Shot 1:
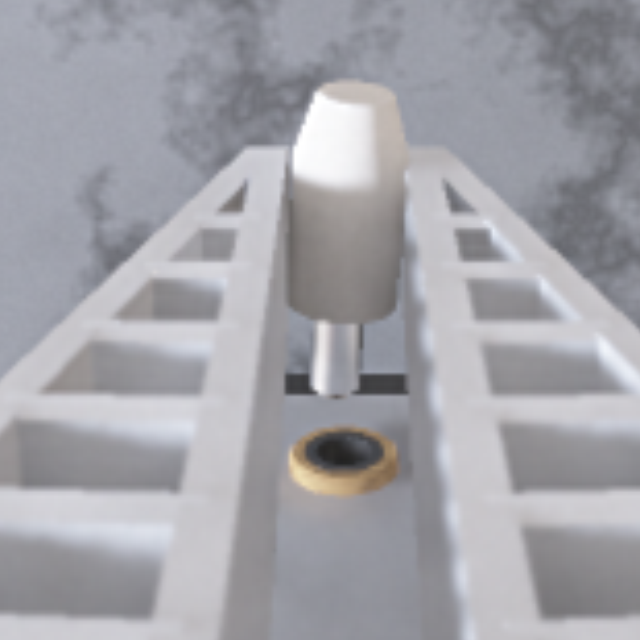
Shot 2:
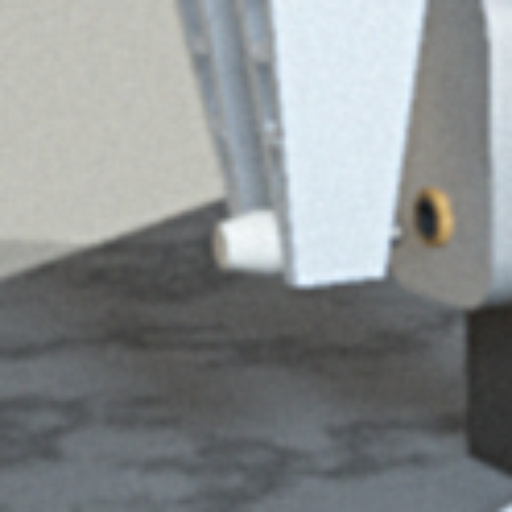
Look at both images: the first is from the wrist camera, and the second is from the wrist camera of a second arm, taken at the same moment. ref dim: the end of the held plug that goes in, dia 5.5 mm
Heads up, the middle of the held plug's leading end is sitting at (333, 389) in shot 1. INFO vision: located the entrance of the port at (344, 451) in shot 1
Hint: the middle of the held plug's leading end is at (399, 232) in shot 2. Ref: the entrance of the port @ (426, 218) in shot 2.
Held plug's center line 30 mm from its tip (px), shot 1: (353, 131)
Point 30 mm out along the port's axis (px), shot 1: (343, 199)
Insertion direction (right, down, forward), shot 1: [0.00, 0.95, 0.30]
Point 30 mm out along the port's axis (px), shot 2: (281, 232)
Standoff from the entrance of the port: 6.8 mm
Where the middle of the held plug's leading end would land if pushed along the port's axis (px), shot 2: (430, 228)
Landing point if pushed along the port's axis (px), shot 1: (333, 442)

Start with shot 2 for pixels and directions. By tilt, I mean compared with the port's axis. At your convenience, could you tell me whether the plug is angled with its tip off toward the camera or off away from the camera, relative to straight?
Toward

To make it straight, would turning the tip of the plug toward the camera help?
No

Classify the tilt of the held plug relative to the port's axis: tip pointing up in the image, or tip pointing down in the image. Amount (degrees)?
Down, 1°

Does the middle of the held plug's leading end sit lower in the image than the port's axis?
Yes

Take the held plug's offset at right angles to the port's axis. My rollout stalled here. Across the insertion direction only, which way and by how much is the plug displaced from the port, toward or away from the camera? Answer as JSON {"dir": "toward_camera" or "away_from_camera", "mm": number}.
{"dir": "toward_camera", "mm": 0.8}
